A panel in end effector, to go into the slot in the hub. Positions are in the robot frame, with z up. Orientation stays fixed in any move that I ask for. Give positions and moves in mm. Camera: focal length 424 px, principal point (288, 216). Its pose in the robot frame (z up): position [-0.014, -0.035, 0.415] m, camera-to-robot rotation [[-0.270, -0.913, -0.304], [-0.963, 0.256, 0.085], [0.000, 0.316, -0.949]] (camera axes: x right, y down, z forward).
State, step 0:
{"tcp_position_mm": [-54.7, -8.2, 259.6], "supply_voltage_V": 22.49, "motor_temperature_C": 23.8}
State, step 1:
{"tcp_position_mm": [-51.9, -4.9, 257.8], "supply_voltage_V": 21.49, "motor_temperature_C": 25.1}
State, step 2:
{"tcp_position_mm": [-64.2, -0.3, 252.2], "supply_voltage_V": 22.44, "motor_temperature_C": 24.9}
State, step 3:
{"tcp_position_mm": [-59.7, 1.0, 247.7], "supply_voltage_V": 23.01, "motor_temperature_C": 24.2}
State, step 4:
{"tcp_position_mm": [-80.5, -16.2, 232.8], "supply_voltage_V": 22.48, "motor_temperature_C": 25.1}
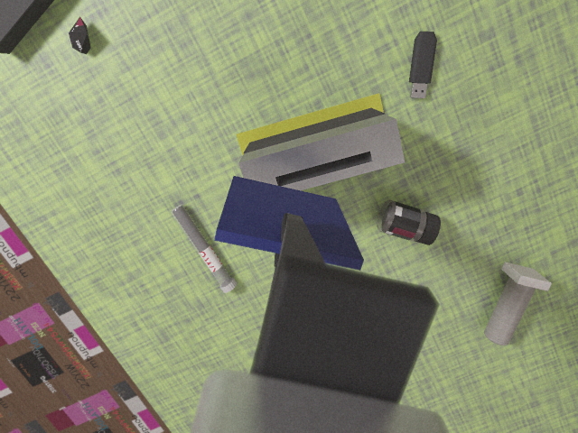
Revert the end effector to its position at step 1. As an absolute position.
[-51.9, -4.9, 257.8]

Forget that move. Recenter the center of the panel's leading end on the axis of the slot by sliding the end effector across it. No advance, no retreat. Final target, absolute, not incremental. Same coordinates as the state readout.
[-80.9, -42.9, 232.8]

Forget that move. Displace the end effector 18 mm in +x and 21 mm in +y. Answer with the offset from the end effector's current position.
[18.0, 21.0, 0.0]
